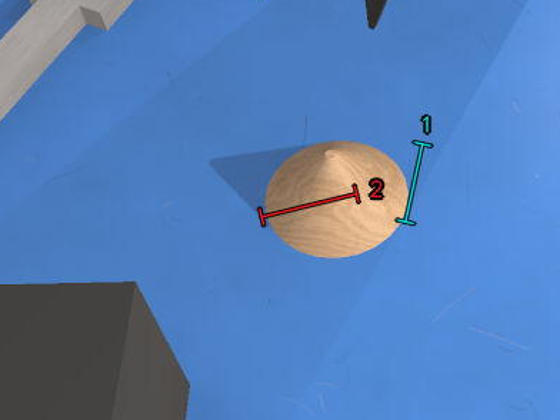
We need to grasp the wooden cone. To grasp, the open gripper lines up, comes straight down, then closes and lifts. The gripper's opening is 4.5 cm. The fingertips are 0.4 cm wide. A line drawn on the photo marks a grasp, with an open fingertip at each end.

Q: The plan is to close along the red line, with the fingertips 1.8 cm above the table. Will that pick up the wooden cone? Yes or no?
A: No
